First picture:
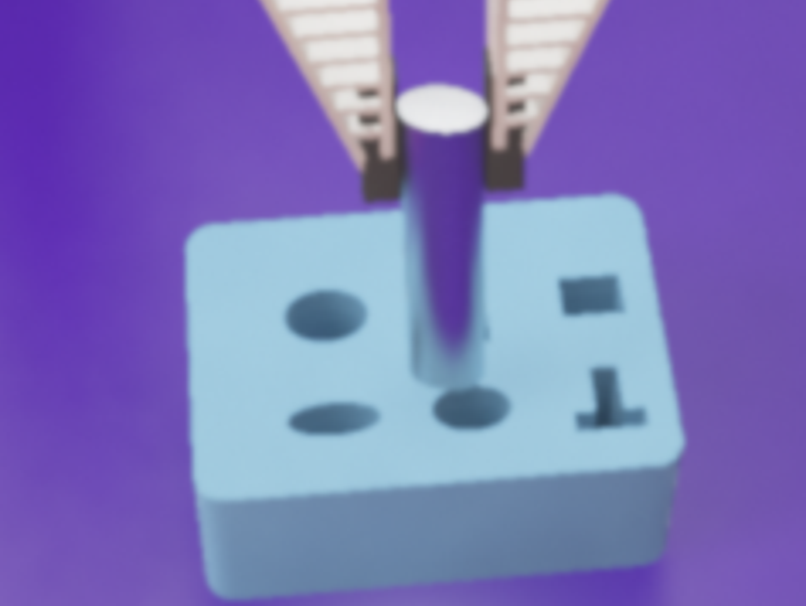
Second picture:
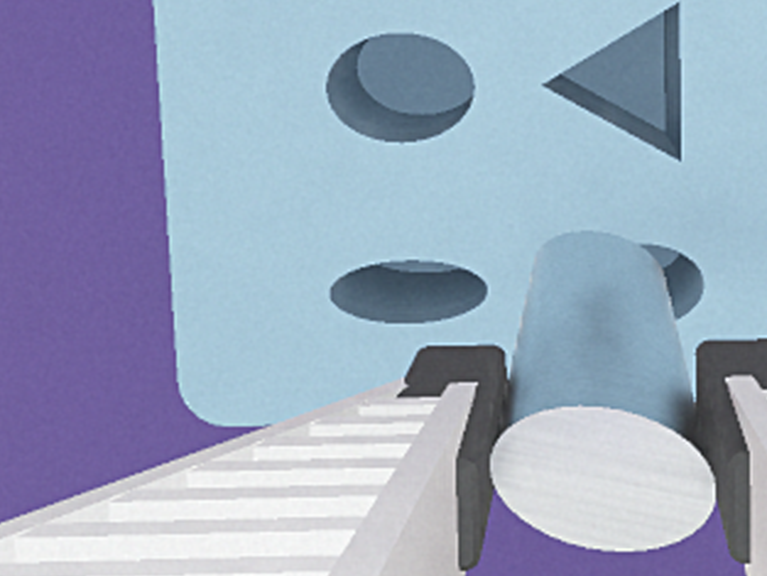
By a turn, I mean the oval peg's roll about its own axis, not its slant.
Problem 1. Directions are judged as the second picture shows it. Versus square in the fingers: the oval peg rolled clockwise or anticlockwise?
Clockwise

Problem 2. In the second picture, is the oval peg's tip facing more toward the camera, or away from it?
Away

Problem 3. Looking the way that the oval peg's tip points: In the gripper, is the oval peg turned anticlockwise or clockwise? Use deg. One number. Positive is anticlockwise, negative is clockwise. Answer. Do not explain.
-13

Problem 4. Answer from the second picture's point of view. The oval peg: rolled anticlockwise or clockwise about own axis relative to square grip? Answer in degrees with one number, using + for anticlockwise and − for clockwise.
-13

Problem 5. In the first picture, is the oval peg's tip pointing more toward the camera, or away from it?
Away
